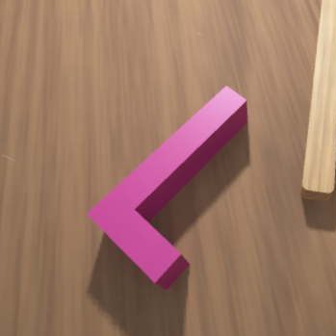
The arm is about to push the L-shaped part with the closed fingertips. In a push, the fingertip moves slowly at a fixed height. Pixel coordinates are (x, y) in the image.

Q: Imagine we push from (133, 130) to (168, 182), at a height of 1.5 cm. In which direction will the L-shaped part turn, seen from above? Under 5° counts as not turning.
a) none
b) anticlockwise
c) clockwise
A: a
